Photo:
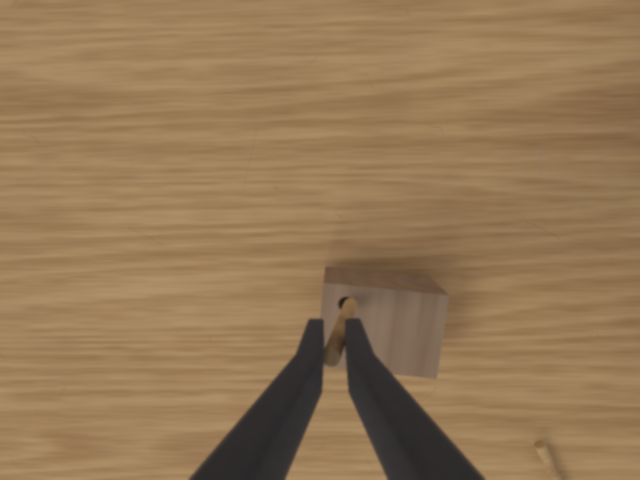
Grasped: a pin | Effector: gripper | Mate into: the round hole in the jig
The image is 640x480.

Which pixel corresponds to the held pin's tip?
(350, 304)
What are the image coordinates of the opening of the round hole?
(345, 304)
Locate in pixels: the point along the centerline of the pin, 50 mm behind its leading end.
(334, 349)
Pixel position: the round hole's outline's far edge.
(346, 311)
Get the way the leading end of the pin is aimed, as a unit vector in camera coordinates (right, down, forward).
[0.18, -0.15, 0.97]
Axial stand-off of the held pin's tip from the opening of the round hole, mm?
1.8 mm
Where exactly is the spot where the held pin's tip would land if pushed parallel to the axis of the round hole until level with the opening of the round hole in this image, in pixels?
(350, 303)
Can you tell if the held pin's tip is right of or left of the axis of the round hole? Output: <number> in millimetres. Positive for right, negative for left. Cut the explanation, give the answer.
+2.2
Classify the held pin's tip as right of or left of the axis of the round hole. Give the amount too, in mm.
right, 2.2 mm
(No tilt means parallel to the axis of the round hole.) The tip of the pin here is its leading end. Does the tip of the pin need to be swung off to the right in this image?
No.
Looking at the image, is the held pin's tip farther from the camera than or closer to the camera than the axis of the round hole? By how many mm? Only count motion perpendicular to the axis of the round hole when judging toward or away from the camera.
closer, 0.1 mm
